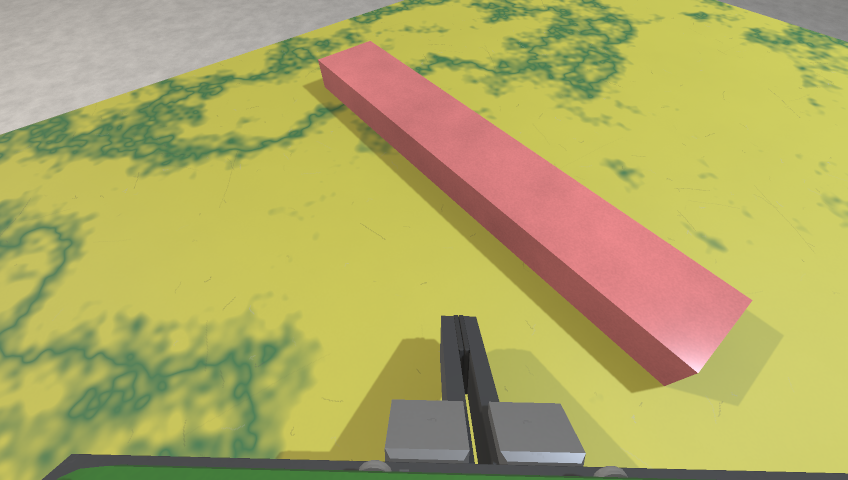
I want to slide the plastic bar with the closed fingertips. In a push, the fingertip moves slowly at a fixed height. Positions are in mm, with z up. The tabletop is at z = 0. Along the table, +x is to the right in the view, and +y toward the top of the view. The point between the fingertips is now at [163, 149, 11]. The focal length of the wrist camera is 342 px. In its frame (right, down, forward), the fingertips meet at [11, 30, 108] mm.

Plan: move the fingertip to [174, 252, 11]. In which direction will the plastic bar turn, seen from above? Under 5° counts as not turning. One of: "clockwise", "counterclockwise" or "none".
none

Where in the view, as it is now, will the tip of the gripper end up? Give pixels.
[468, 129]
